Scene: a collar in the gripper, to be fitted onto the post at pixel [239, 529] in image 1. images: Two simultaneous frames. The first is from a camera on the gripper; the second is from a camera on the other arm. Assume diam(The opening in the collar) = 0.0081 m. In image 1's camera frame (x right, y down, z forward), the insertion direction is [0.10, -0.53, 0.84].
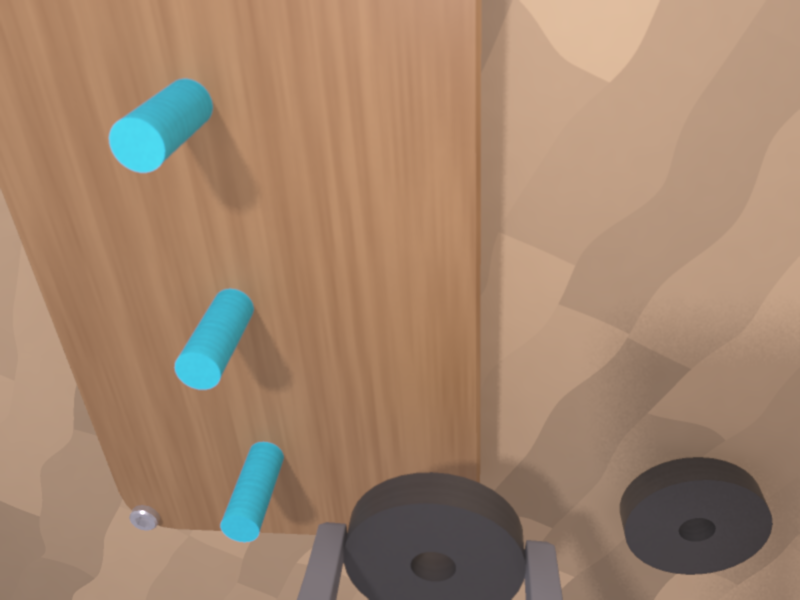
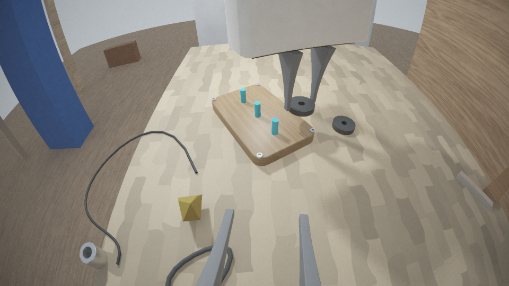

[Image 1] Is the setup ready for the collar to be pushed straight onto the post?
Not yet. Shift the collar 36.6 mm to the left and 10.7 mm further from the camera. Then guide it straight on.
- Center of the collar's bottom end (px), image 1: x=435, y=533
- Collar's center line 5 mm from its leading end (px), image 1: x=433, y=555
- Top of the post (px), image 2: x=275, y=119
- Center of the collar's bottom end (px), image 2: x=300, y=108
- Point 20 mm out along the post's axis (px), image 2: x=275, y=105
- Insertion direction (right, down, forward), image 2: [0.03, 0.70, 0.71]
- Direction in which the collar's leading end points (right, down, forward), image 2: [0.03, 0.71, 0.71]
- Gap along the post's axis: 0.2 mm
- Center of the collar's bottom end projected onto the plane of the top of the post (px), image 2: x=300, y=108
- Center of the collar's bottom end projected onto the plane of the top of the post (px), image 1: x=435, y=532
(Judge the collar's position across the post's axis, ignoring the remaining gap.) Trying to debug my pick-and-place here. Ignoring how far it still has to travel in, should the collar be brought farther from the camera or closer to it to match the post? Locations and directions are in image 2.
Closer
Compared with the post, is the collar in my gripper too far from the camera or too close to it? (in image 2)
It's too far from the camera.
